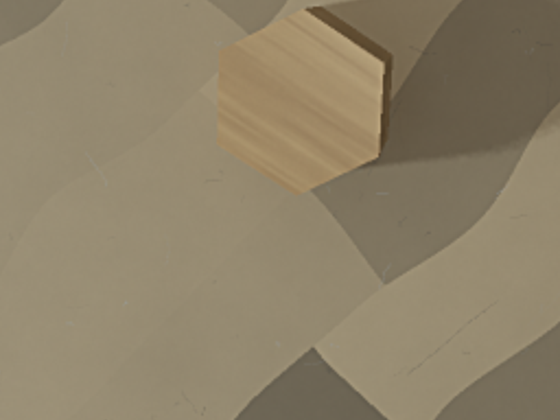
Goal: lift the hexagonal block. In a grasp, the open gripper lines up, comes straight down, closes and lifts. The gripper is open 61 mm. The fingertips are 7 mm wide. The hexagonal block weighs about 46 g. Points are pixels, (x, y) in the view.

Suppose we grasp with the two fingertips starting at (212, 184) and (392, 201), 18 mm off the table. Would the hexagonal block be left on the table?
Yes
